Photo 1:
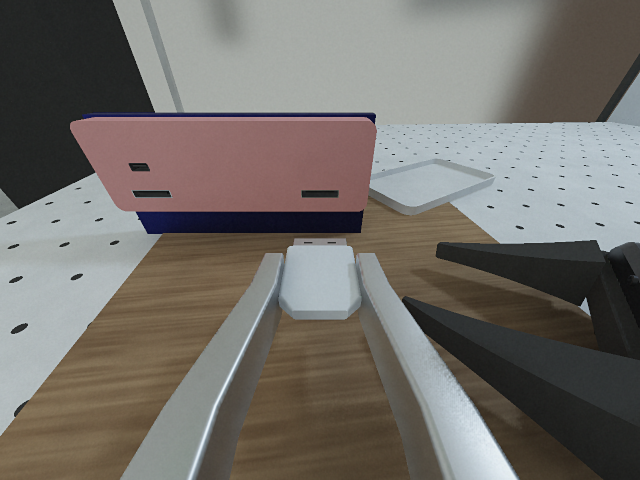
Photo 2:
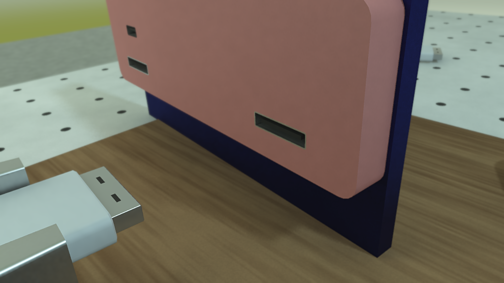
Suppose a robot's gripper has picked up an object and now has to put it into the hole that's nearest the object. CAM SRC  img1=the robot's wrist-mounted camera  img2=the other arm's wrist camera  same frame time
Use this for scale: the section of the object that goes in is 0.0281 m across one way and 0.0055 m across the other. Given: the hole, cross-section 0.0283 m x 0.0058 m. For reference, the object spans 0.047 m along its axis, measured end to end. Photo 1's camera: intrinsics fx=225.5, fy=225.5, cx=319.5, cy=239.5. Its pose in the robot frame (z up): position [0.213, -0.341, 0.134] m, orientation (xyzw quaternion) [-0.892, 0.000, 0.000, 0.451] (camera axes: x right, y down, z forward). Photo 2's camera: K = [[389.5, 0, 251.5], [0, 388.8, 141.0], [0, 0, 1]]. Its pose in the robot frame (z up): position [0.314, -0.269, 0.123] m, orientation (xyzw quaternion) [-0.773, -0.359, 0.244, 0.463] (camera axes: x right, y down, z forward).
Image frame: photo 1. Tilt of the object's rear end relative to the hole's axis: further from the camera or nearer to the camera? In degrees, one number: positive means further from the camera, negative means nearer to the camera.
0

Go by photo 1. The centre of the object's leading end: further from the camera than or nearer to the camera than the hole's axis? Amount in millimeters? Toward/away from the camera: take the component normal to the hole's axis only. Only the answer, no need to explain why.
0 mm
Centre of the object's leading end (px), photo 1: (320, 242)
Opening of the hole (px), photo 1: (319, 194)
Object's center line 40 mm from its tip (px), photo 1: (319, 301)
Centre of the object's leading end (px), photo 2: (122, 191)
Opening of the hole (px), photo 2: (278, 129)
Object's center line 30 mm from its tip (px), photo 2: (10, 236)
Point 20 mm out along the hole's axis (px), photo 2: (236, 146)
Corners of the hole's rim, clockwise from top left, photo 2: (254, 112), (305, 134), (305, 148), (255, 125)
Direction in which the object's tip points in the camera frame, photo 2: [0.78, -0.31, 0.54]
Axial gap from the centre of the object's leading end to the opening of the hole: 62 mm
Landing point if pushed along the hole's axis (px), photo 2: (278, 129)
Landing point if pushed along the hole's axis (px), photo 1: (320, 193)

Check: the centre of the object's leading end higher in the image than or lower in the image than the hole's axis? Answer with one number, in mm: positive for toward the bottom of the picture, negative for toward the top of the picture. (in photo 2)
0
